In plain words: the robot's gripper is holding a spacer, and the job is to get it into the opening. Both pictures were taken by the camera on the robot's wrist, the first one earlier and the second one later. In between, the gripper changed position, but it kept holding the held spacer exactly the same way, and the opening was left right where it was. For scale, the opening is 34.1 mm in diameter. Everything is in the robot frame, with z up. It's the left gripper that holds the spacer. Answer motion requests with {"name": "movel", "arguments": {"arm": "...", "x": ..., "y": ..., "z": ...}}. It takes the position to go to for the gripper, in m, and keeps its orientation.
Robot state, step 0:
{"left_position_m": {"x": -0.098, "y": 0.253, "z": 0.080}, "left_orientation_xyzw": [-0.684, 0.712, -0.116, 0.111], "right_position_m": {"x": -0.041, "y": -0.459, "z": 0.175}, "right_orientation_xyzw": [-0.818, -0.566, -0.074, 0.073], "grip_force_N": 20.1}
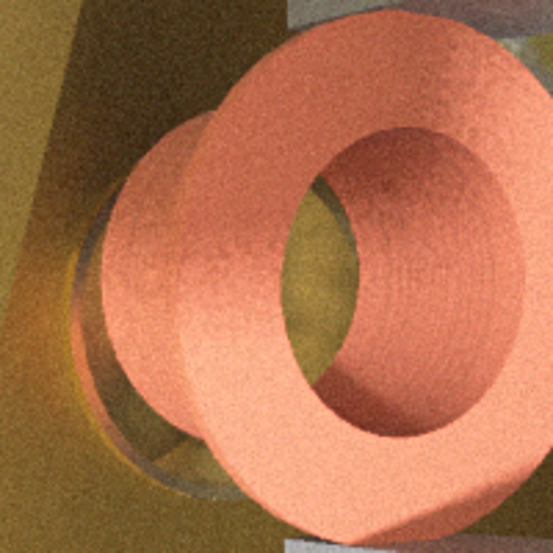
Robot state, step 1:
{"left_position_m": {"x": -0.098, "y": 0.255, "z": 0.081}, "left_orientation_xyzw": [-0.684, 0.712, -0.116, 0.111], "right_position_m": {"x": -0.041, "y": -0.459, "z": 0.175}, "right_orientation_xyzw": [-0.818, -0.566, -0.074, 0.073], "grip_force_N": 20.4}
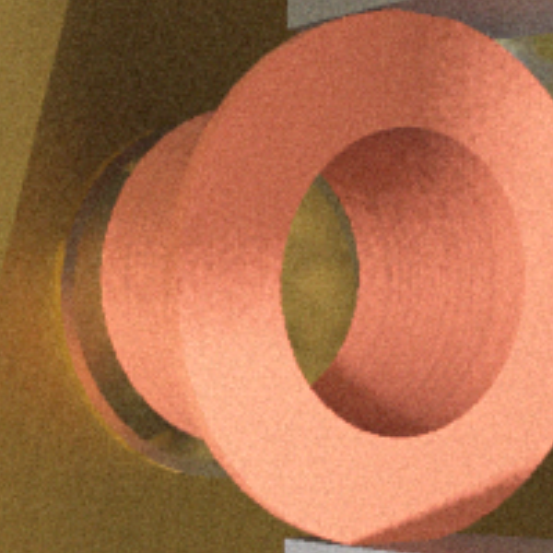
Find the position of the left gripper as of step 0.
{"x": -0.098, "y": 0.253, "z": 0.080}
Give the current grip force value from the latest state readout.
20.4 N
